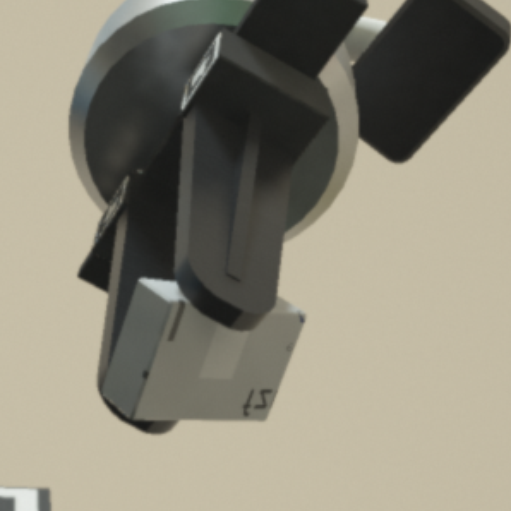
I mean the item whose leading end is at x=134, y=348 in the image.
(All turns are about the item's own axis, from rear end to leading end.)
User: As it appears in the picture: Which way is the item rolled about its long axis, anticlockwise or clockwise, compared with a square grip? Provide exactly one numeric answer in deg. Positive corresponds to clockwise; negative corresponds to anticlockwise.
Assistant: -22.8
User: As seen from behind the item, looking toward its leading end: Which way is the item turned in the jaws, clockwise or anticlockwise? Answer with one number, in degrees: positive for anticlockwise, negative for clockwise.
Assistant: -22.8
